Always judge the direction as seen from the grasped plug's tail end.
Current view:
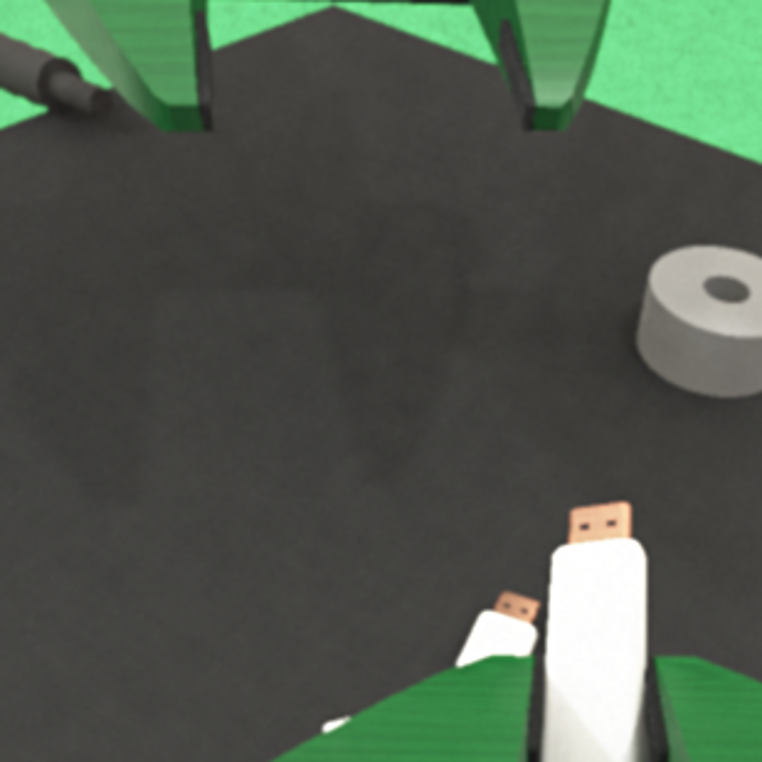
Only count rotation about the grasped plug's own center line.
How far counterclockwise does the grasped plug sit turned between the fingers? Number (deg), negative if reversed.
17
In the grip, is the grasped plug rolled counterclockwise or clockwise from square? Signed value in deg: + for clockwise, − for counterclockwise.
-17
